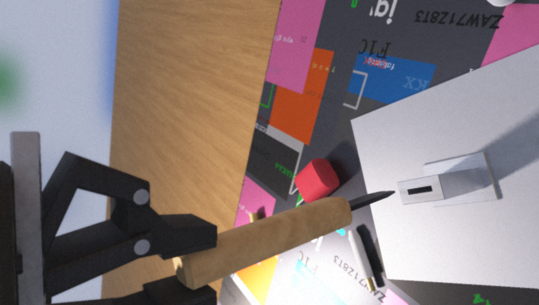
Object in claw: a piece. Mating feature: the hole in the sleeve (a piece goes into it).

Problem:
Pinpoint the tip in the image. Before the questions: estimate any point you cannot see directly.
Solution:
[387, 191]

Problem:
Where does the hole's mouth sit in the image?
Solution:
[419, 190]

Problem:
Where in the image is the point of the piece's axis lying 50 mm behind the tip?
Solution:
[318, 217]

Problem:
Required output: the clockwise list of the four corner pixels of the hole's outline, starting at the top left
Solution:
[407, 189], [431, 185], [432, 191], [408, 195]

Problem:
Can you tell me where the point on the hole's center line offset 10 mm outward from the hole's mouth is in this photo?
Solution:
[410, 192]

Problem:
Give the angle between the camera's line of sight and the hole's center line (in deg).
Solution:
27°

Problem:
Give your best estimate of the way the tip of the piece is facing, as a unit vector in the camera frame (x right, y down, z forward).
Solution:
[0.84, -0.18, 0.51]

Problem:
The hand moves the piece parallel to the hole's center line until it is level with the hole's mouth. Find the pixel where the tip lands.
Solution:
[396, 189]

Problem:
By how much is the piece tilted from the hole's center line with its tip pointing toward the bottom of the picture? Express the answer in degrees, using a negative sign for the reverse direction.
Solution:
-6

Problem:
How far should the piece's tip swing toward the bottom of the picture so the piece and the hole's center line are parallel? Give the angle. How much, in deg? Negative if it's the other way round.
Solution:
+6

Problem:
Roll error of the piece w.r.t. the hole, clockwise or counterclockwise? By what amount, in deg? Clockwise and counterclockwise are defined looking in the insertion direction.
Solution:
Clockwise, 5°

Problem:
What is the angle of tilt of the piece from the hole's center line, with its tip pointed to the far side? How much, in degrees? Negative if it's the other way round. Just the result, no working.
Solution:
-10

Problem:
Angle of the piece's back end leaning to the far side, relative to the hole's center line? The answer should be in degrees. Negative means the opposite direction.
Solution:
+10

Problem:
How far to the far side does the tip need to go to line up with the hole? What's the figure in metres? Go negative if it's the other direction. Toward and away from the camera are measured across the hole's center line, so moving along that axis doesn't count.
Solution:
-0.013

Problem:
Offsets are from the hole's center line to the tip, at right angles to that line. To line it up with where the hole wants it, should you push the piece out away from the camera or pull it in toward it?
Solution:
Pull in

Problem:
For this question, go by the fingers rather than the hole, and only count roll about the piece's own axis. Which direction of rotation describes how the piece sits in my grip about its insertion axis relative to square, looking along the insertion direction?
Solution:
Counterclockwise

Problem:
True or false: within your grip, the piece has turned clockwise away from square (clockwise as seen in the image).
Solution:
False
